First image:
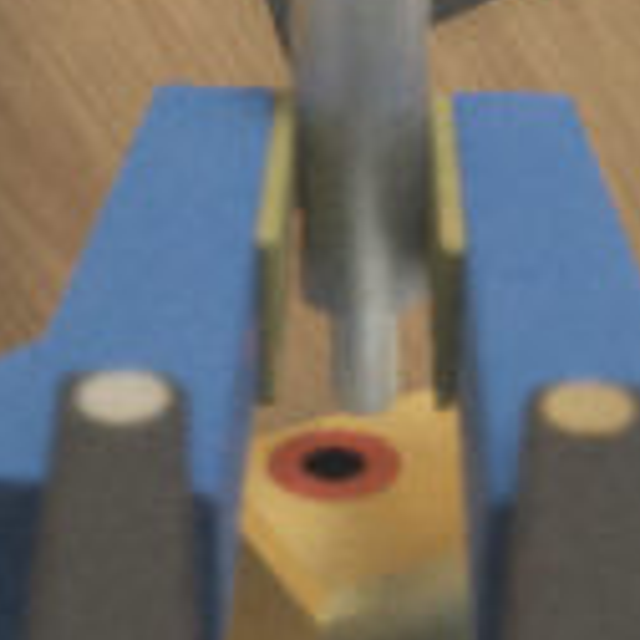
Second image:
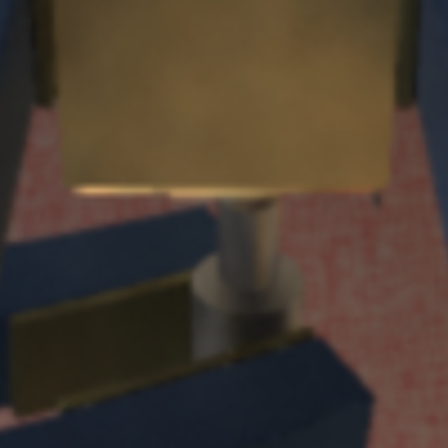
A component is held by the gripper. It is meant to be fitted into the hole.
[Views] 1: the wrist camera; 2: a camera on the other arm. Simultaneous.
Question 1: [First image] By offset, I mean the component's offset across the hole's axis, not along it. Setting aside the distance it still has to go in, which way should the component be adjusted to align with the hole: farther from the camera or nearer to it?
Farther

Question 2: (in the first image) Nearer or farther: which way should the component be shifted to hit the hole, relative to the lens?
Farther

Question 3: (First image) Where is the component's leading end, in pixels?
[365, 405]

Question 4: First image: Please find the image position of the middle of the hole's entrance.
[333, 464]

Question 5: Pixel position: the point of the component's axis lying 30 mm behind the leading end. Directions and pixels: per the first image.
[359, 63]

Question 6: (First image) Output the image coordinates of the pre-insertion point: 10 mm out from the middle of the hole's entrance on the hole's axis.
[331, 363]

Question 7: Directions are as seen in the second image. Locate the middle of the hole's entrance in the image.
[277, 138]

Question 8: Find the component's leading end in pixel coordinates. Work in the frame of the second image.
[249, 187]

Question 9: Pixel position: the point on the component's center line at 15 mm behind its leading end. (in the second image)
[248, 311]

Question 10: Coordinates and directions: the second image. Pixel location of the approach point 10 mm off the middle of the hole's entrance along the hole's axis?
[275, 228]

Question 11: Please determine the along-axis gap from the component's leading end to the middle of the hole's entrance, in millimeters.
7 mm

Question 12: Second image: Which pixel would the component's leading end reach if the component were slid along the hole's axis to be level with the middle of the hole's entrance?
[249, 126]

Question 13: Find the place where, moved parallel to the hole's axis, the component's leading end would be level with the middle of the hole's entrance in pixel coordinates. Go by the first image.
[366, 471]
